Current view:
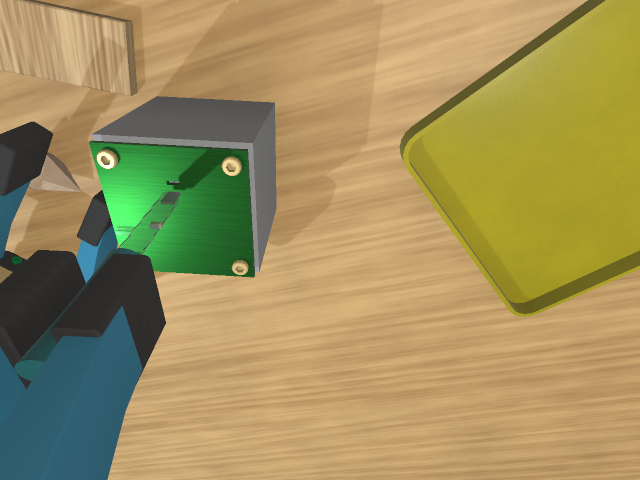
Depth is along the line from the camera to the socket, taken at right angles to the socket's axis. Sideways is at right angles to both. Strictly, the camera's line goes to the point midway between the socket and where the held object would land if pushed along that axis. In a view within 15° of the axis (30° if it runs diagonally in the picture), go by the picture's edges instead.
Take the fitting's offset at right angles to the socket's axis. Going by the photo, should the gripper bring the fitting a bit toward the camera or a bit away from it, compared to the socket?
A bit toward the camera, 2.0 mm.

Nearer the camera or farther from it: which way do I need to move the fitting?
Nearer the camera.

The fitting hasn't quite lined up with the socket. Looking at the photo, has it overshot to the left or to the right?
It has overshot to the right.
